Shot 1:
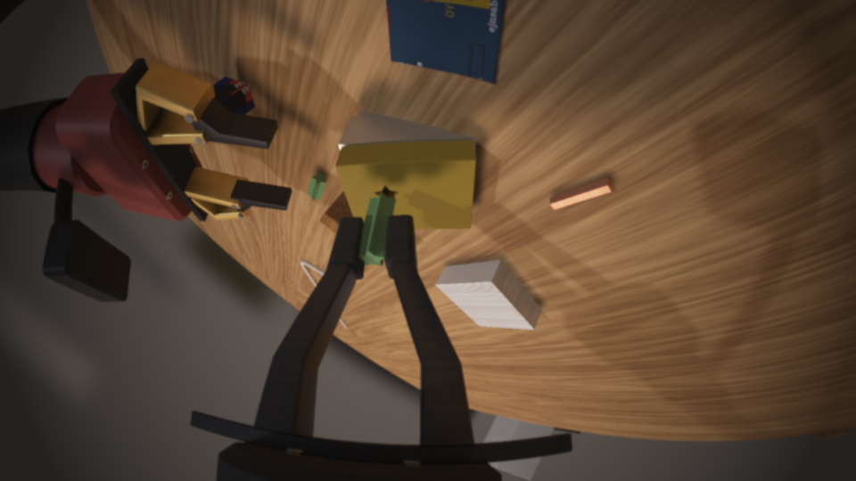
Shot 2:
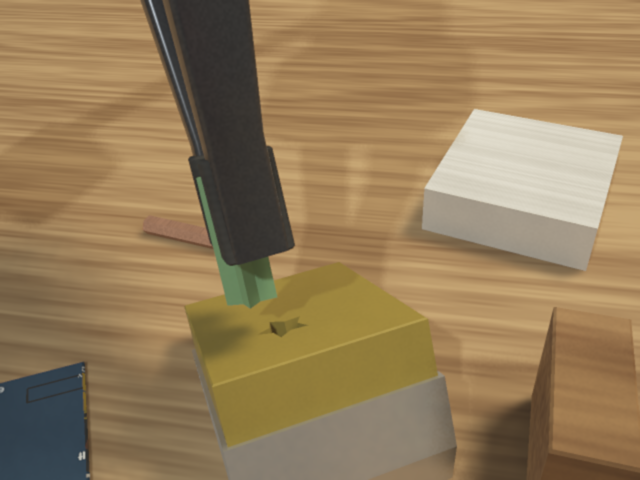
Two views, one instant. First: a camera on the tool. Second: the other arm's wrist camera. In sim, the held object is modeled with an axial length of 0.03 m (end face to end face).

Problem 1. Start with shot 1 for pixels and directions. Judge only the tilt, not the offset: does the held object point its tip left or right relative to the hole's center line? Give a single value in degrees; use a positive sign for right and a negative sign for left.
4
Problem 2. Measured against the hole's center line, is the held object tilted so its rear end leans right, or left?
left
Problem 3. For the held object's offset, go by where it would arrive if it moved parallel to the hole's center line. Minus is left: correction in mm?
1.1 mm
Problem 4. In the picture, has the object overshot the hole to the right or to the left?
It has overshot to the left.
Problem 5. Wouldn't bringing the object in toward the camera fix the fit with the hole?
No
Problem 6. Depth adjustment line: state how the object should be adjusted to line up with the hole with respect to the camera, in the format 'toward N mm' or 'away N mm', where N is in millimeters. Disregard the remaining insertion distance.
away 5.1 mm
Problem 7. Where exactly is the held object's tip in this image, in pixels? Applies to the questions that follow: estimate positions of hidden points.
[383, 201]
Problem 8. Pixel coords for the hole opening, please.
[387, 194]
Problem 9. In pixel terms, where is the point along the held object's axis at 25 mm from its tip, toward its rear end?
[373, 249]
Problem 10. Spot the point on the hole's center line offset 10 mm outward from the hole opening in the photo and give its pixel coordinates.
[384, 211]
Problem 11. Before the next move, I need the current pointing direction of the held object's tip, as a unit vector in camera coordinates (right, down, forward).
[0.08, -0.82, 0.56]
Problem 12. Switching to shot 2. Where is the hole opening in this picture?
[283, 326]
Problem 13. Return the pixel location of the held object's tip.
[253, 298]
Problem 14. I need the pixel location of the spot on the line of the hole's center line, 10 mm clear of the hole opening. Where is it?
[273, 286]
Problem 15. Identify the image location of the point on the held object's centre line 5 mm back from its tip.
[248, 277]
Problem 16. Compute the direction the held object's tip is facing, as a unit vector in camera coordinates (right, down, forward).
[0.18, 0.94, 0.29]
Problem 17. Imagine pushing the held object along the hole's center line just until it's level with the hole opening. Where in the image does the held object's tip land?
[261, 333]
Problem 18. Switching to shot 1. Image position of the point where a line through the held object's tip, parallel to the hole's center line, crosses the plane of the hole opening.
[385, 187]
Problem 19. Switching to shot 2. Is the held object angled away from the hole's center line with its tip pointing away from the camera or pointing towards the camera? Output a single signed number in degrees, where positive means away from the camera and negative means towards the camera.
4
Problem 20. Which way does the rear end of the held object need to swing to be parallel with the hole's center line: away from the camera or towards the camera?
away
